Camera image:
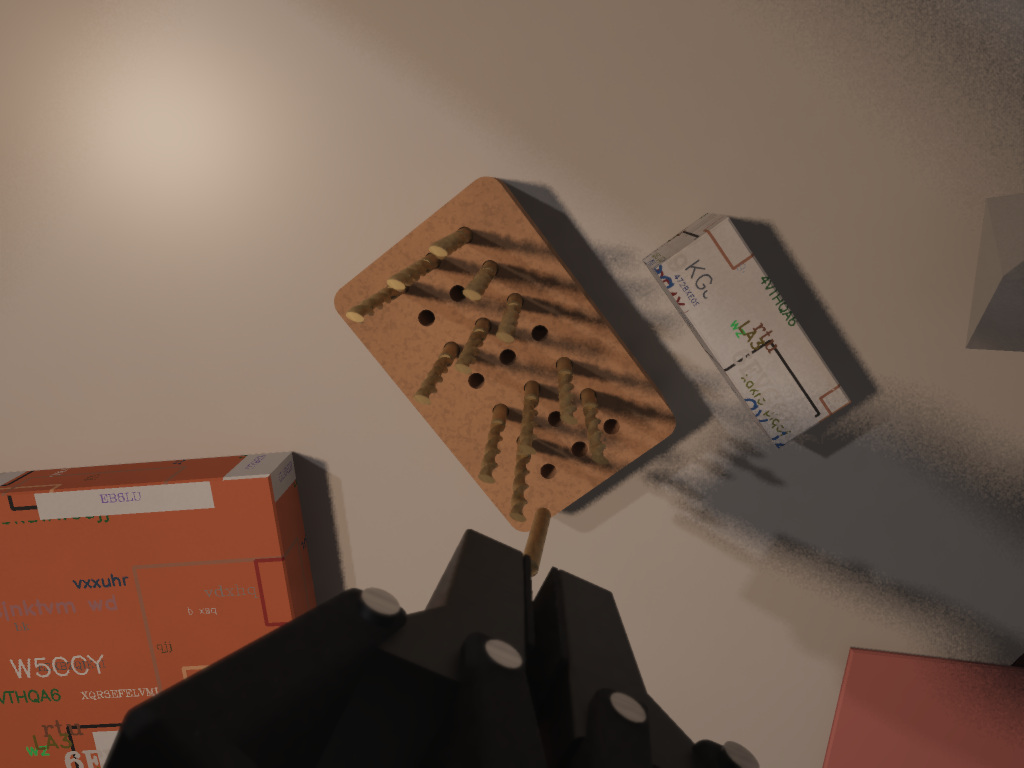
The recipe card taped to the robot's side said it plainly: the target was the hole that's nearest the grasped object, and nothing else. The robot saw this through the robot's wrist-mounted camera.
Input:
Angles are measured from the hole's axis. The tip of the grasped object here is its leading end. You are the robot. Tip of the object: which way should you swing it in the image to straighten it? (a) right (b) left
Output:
b
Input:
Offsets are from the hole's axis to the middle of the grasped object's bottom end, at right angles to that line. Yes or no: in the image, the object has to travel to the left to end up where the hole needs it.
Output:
No
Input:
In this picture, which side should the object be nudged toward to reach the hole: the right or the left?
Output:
It should be nudged toward the right.
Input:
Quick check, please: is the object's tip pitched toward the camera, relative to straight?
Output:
No
